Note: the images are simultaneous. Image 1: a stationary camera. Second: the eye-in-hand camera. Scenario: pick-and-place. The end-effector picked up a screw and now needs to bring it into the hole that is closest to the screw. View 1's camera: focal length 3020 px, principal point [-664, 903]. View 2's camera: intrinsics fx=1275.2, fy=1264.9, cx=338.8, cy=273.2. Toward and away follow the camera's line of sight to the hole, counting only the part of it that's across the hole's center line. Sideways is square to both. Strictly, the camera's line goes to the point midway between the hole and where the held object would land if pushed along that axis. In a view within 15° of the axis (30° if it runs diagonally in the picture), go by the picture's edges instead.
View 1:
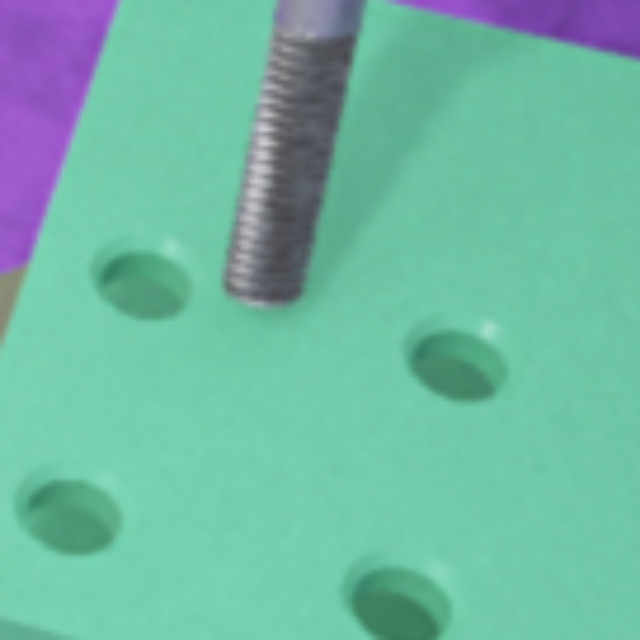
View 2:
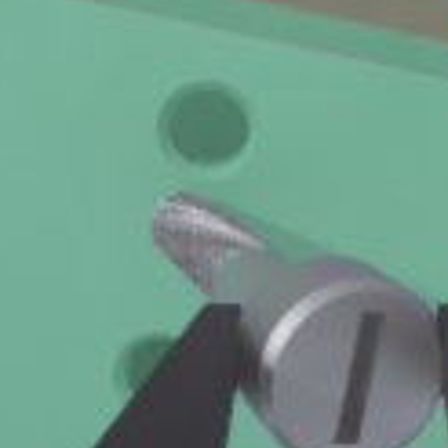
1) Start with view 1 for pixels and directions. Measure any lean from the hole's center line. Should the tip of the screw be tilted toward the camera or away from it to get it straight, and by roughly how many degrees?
Away from the camera, 20°
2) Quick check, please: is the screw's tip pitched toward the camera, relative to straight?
Yes
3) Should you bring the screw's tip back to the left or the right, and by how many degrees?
The left, 7°
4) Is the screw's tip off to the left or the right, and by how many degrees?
The right, 7°
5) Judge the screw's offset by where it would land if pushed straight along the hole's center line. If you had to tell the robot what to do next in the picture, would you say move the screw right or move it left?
I'd say move it left.
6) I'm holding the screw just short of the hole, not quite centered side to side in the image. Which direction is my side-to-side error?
Rightward.
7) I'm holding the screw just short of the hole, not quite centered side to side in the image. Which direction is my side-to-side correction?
Leftward.
